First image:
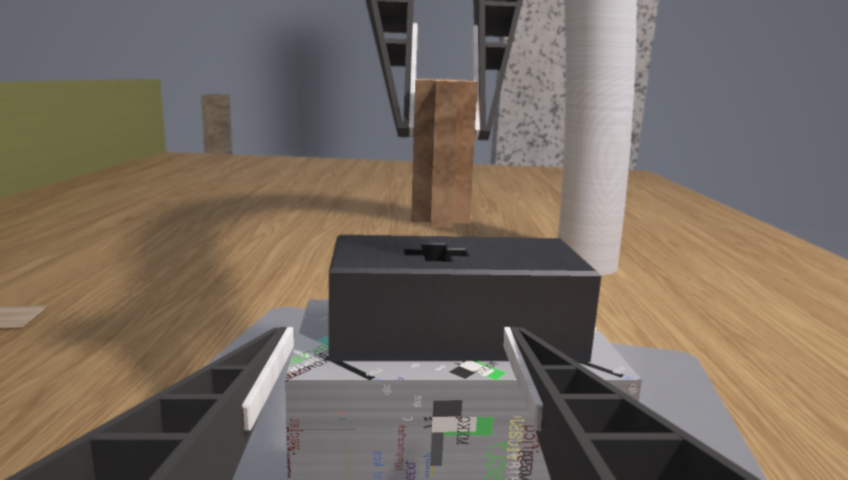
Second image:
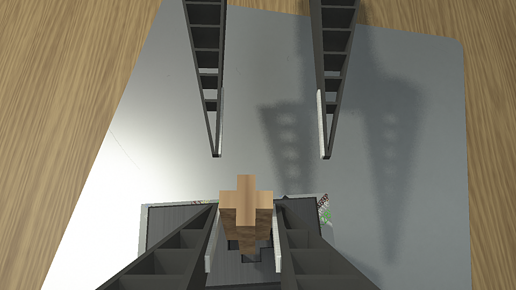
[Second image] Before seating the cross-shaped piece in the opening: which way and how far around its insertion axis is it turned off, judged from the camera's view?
clockwise 4°
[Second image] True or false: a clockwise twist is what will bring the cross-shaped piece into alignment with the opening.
False
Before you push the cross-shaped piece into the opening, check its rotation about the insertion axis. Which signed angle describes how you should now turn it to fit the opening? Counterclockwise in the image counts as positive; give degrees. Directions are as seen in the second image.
+4°
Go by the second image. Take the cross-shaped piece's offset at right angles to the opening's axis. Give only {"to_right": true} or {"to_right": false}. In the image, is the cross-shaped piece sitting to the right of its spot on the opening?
{"to_right": false}
